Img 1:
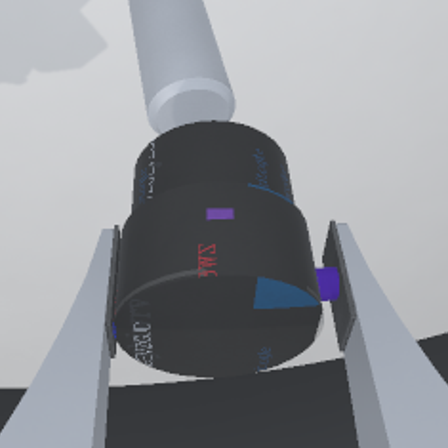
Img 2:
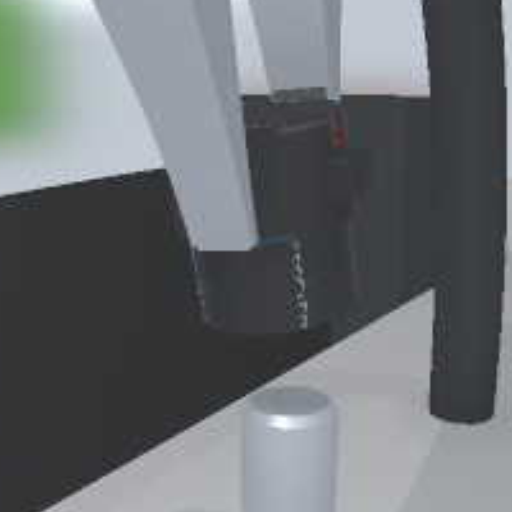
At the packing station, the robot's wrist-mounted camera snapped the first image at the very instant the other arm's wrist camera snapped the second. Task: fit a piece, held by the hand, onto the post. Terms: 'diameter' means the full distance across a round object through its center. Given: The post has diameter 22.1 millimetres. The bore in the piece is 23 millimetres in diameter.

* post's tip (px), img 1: (193, 116)
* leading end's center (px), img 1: (211, 175)
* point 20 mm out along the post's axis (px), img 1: (208, 177)
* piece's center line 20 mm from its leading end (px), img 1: (214, 245)
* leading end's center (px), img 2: (280, 303)
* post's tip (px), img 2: (289, 400)
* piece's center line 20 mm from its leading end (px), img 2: (267, 214)
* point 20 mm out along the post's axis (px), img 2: (290, 313)
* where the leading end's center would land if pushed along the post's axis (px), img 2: (280, 398)
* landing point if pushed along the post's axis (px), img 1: (194, 109)
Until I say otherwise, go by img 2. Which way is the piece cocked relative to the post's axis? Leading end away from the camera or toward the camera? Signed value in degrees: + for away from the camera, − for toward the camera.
6
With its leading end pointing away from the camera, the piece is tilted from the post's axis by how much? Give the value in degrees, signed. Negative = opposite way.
6
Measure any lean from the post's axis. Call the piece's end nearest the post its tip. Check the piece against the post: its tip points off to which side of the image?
Right
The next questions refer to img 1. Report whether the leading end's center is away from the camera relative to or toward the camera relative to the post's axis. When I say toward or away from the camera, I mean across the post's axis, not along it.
toward
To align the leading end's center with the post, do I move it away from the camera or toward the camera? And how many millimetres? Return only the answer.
2.4 mm away
